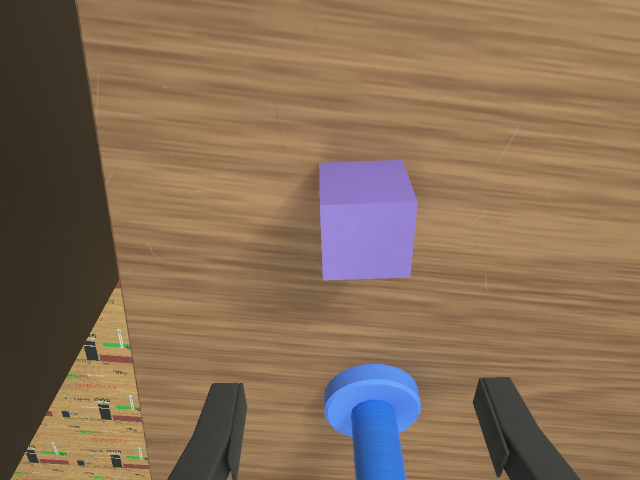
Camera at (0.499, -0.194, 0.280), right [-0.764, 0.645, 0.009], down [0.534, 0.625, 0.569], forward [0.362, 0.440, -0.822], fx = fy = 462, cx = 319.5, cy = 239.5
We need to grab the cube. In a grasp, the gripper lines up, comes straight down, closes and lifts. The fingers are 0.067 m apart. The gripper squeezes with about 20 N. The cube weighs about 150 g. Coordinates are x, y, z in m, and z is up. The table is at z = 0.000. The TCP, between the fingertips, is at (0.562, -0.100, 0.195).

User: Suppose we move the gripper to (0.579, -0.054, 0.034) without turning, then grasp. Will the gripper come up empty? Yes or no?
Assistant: No

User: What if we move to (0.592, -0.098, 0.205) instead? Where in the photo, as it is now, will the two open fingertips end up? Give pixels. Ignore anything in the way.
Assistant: (173, 468) and (398, 463)

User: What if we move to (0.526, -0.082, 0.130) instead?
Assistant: (362, 239) and (532, 235)

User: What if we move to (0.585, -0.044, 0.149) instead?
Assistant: (311, 388) and (463, 385)

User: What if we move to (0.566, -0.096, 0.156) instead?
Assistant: (259, 315) and (442, 311)

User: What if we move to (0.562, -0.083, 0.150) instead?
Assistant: (291, 319) and (464, 315)

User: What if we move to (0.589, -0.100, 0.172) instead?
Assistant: (200, 371) and (390, 367)

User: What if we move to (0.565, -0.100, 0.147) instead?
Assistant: (255, 292) and (432, 288)

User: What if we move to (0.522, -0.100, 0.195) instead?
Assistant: (355, 330) and (614, 324)
